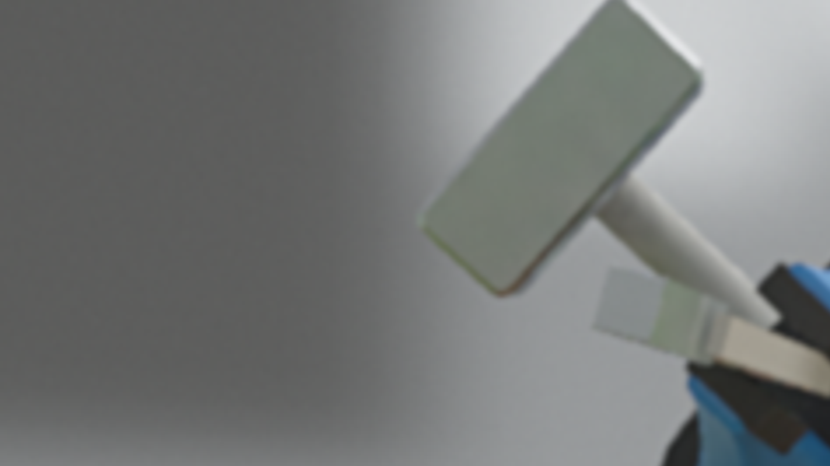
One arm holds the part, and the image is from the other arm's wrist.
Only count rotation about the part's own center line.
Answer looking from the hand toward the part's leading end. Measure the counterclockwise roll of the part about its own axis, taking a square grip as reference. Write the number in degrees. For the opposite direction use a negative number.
-26
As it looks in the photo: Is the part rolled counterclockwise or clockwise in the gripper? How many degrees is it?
26° counterclockwise
